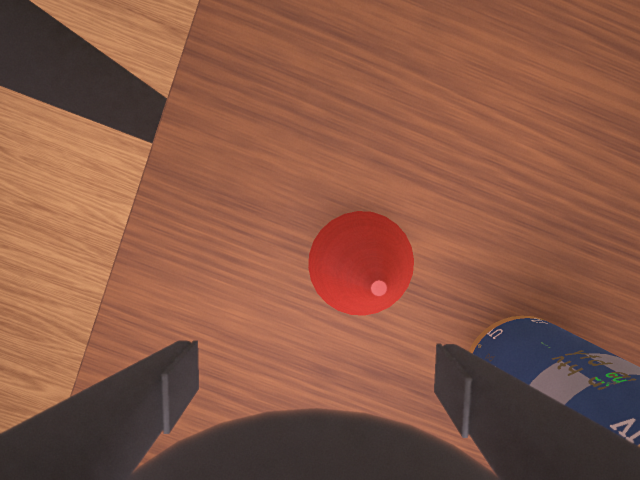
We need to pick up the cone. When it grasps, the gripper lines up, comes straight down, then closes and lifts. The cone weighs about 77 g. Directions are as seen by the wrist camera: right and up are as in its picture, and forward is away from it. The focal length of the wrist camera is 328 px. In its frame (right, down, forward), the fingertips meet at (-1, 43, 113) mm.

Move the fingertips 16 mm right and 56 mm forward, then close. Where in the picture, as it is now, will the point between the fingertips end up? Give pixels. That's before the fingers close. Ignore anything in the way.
(348, 323)

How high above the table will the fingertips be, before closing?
45 mm

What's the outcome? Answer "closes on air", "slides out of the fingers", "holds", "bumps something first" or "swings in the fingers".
closes on air
